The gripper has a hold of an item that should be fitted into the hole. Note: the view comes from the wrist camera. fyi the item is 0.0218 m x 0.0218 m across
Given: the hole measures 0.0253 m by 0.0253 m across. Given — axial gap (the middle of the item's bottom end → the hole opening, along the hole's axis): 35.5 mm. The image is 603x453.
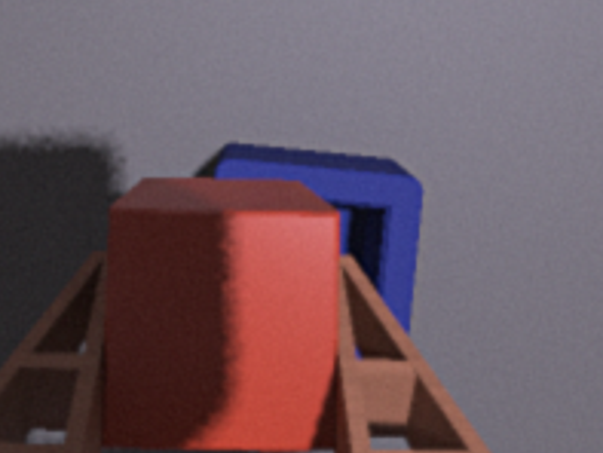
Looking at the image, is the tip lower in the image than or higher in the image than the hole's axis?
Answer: Higher

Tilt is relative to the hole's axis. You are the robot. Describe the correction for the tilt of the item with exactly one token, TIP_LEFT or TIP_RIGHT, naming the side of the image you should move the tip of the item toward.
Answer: TIP_RIGHT

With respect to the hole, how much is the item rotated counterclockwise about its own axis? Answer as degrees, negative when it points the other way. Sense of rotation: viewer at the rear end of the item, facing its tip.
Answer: 4

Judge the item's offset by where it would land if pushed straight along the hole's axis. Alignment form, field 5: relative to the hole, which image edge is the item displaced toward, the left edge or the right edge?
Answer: Left edge

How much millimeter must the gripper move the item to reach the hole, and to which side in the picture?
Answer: 15.8 mm to the right

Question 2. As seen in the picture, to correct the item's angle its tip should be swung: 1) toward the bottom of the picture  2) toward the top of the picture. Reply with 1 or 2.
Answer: 2

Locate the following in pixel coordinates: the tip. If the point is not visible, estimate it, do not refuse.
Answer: (219, 256)

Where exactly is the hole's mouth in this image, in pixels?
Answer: (310, 271)

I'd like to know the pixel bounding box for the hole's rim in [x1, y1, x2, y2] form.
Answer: [234, 196, 386, 347]

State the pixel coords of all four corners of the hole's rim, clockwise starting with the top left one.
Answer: (248, 196), (386, 209), (372, 347), (234, 333)

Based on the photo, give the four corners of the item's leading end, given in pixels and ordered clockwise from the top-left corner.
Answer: (147, 179), (295, 182), (292, 334), (142, 331)

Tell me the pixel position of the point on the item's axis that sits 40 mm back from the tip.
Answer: (221, 327)

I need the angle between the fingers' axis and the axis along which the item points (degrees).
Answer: 35°

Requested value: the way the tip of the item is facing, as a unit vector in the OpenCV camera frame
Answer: [-0.03, 0.09, 1.00]

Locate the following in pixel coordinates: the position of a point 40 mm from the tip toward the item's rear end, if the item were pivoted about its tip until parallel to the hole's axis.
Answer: (208, 370)

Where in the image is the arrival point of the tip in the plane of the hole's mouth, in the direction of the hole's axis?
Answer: (224, 204)
